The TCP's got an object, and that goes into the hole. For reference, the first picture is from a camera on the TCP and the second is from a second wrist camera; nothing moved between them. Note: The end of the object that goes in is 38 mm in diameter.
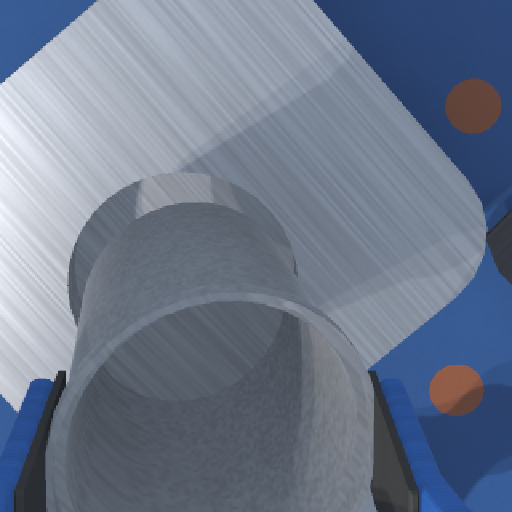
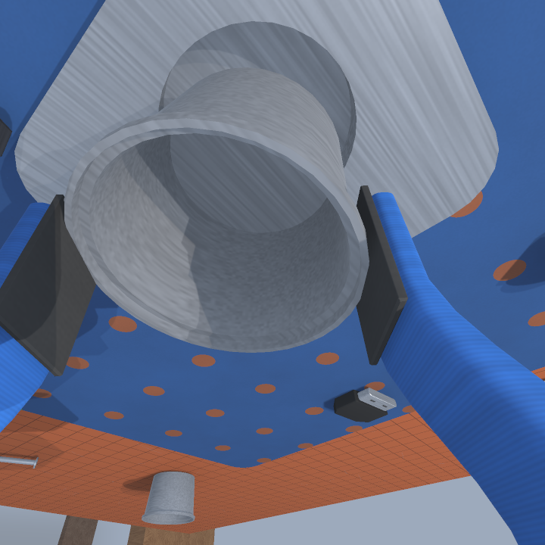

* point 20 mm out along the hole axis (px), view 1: (176, 355)
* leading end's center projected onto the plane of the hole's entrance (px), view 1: (189, 275)
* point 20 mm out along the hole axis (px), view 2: (259, 185)
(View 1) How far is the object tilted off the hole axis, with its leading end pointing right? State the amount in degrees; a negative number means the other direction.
-10
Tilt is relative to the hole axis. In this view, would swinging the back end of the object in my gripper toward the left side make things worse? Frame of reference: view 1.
No
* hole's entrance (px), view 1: (182, 284)
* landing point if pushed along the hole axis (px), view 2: (252, 146)
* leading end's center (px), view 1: (188, 302)
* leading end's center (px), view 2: (252, 164)
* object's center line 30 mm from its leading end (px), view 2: (220, 256)
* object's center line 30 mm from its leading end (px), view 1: (215, 437)
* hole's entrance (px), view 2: (258, 138)
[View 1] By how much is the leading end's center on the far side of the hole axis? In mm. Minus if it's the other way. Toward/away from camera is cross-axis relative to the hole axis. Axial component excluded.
-2
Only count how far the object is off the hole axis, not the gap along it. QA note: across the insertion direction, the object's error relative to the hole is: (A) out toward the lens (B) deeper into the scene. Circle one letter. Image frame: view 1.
A
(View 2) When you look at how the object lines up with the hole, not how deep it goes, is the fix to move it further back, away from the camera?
No
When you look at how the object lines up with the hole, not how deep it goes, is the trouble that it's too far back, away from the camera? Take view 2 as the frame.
Yes
